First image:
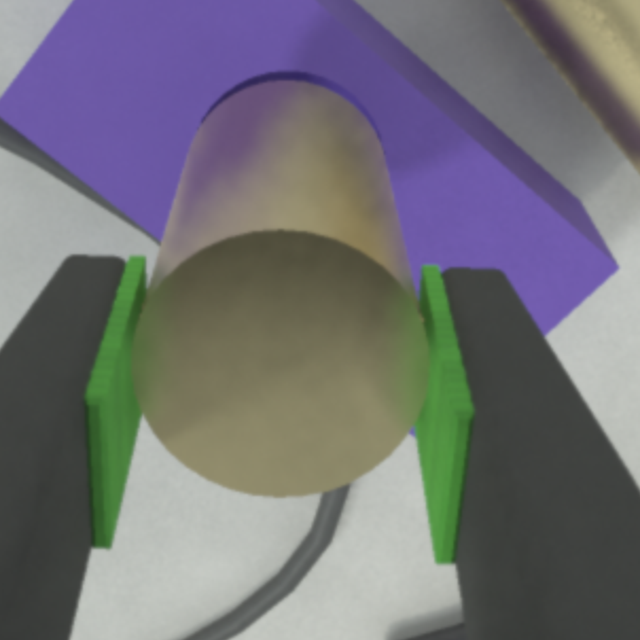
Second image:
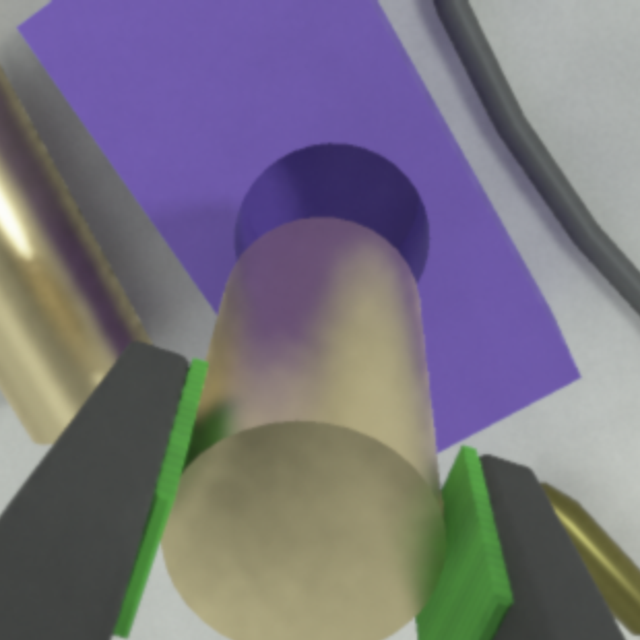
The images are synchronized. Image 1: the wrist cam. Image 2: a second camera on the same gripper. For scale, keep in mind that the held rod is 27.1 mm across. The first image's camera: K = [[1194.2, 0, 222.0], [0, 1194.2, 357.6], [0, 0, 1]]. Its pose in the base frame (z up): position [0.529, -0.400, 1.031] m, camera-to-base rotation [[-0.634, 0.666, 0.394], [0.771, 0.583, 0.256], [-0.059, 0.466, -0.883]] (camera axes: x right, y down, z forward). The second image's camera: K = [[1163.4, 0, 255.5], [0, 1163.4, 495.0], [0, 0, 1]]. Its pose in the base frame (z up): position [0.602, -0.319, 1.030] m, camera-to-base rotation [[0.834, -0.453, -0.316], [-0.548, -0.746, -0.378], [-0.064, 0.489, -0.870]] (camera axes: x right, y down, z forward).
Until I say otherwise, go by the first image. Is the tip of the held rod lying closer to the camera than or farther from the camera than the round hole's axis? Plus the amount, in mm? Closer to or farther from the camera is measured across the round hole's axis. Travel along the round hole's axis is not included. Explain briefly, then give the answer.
The first image: tip at [285, 181], round hole at [287, 167]
The second image: tip at [320, 314], round hole at [331, 242]
Let g be the gap along the axis, d the offset away from the first image's camera, and s the offset to the right in the first image
s ≈ -0.2 mm
In the first image it looks 1.9 mm out along the axis: 0.32 g + 0.95 d = 1.9
In the second image it looks 9.6 mm out along the axis: 0.29 g - 0.91 d - 0.3 s = 9.6
Solving: g = 19.0 mm, d = -4.4 mm
Answer: closer, 4.4 mm
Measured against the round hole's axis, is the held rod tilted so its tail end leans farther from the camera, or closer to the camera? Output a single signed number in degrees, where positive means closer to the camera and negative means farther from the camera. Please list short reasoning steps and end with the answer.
Tip at [285, 181]
50 mm back along its center line: [280, 337]
If it were straight, that would be at [278, 354]
The difference has a component of 17.4 px closer to the camera
At about 9.2 px/mm, that's 17.4 / 9.2 = 1.9 mm
Its tail end leans asin(1.9 / 50) = 2° that way, so its tip points farther from the camera
Answer: 2
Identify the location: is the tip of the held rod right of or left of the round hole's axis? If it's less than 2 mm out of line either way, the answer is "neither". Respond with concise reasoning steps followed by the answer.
Tip at [285, 181], round hole at [287, 167]
Gap along the axis ≈ 18.9 mm
Pushed straight in, it lands at [286, 138]
Its miss has a component of 1.2 px left
Scale that way ≈ 6.73 px/mm
Offset = 1.2 / 6.73 = 0.2 mm
Answer: neither
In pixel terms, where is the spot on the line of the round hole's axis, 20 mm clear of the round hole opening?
[285, 215]
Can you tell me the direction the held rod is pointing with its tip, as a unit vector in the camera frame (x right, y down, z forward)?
[0.06, -0.43, 0.90]
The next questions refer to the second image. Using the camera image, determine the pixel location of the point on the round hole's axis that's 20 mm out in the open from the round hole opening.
[330, 287]
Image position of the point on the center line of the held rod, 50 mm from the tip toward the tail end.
[305, 506]
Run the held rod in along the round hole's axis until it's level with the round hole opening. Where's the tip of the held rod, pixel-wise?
[322, 270]
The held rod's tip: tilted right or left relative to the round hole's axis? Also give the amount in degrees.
right, 1°
